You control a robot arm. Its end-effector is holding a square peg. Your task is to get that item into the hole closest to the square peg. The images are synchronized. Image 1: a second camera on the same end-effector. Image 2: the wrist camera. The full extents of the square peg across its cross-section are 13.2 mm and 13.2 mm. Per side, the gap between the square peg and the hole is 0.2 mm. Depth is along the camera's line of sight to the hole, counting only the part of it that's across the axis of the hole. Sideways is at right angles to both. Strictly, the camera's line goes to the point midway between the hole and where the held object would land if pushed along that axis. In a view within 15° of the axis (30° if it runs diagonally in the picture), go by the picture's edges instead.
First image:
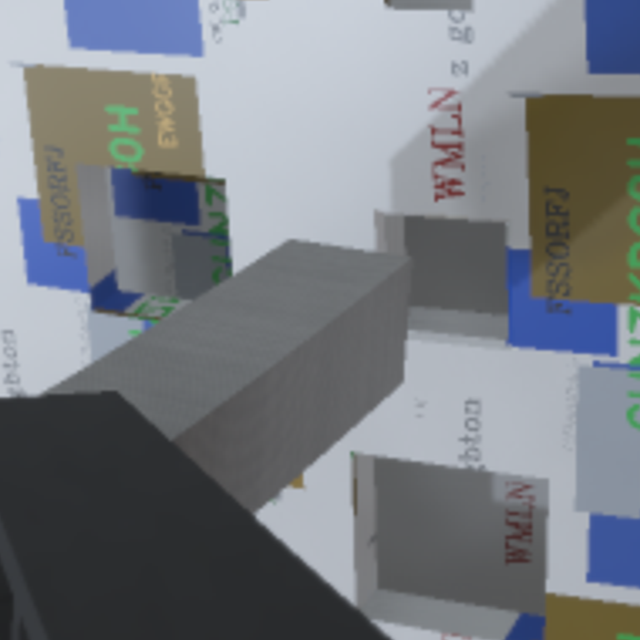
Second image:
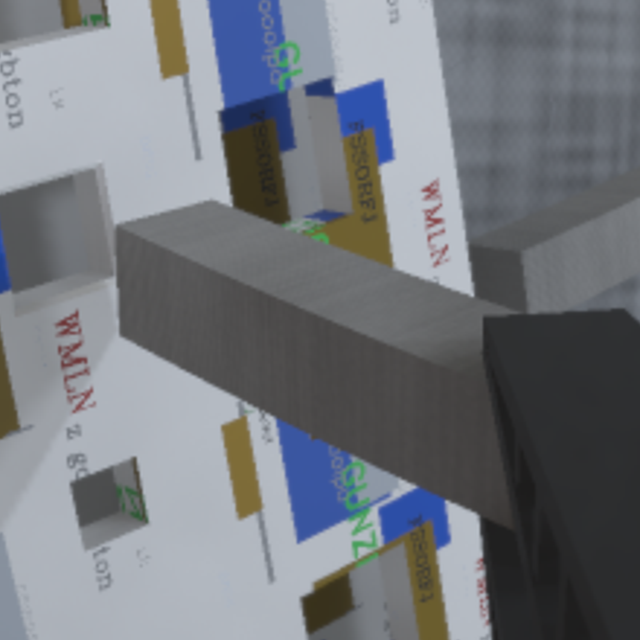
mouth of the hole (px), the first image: (443, 280)
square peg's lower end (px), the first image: (346, 310)
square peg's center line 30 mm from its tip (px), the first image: (202, 419)
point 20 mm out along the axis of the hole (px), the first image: (367, 371)
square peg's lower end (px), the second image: (166, 267)
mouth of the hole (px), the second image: (59, 238)
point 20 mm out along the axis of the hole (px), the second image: (159, 265)
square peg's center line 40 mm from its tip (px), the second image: (427, 382)
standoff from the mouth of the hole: 13.6 mm
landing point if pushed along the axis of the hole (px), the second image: (98, 249)
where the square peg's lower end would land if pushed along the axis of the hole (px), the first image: (398, 252)

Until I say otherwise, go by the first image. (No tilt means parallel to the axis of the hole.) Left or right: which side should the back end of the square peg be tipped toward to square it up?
Right

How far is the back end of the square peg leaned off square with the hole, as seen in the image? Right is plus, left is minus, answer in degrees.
-5°

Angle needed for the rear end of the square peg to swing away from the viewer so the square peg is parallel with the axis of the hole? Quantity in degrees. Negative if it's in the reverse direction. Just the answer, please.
7

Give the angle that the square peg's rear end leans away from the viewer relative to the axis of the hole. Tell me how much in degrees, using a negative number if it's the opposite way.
-7

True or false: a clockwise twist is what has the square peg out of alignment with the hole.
True

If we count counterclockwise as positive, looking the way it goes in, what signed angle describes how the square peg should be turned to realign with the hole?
3°
